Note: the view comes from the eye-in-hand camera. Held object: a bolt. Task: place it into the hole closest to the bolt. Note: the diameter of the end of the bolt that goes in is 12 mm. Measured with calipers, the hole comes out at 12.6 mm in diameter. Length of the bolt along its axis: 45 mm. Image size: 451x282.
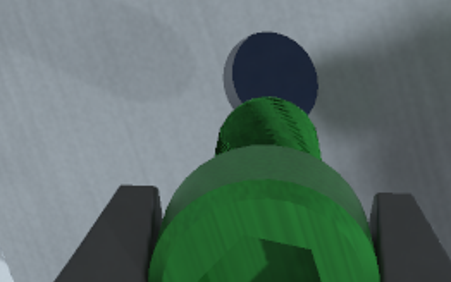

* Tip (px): (268, 145)
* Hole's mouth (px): (270, 82)
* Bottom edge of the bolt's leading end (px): (268, 192)
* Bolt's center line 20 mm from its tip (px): (266, 199)
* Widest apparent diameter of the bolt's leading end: 99 px
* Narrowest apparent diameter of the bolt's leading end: 96 px
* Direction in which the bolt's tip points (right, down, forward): [-0.03, -0.39, 0.92]
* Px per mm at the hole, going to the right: 7.6
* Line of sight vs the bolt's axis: 15°
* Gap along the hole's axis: 13 mm
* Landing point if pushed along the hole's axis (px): (301, 118)

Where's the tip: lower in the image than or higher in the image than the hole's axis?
Lower

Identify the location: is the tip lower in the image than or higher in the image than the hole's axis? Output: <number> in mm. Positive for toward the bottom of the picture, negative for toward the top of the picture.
4

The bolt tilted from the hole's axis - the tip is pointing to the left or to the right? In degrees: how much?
19° left

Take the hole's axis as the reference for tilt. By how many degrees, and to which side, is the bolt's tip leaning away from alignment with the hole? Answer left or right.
19 degrees, left

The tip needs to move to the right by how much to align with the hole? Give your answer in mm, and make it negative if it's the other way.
-4
